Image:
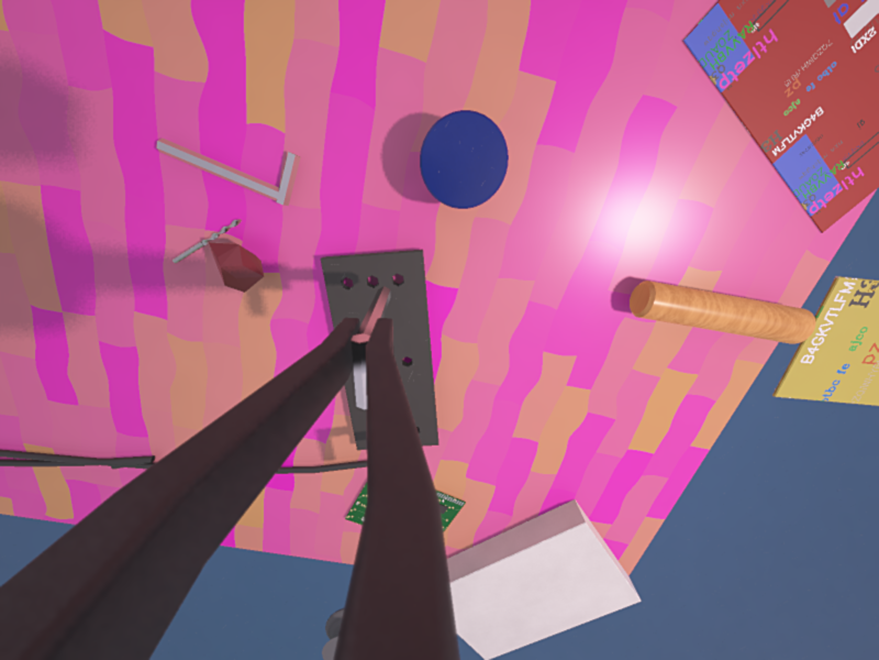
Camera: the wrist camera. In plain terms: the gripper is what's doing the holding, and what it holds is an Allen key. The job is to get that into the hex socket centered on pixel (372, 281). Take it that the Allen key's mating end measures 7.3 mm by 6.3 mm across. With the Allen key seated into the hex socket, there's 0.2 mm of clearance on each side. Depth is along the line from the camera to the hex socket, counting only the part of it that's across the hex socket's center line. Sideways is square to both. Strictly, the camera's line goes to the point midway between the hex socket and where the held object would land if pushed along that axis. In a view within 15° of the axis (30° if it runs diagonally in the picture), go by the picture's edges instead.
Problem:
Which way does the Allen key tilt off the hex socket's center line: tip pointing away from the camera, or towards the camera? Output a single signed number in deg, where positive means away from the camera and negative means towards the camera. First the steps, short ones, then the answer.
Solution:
Tip at x=384, y=292
50 mm back along its center line: x=369, y=330
If it were straight, that would be at x=368, y=327
The difference has a component of 2.4 px away from the camera
At about 2.43 px/mm, that's 2.4 / 2.43 = 1.0 mm
Its rear end leans asin(1.0 / 50) = 1° that way, so its tip points towards the camera
So: -1
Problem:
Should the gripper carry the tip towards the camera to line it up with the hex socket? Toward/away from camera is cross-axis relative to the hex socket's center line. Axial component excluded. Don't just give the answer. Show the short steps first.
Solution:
Tip at x=384, y=292, hex socket at x=372, y=281
Gap along the axis ≈ 27.5 mm
Pushed straight in, it lands at x=390, y=280
Its miss has a component of 10.4 px towards the camera
Scale that way ≈ 1.66 px/mm
Offset = 10.4 / 1.66 = 6.3 mm
So: no
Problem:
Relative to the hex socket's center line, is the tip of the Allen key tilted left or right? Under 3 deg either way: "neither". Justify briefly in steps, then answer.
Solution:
Tip at x=384, y=292
50 mm back along its center line: x=369, y=330
If it were straight, that would be at x=368, y=327
The difference has a component of 2.2 px right
At about 2.67 px/mm, that's 2.2 / 2.67 = 0.8 mm
Its rear end leans asin(0.8 / 50) = 1° that way, so its tip points left
So: neither
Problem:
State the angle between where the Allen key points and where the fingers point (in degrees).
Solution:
1
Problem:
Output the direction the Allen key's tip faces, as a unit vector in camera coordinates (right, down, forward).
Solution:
[-0.01, -0.40, 0.92]
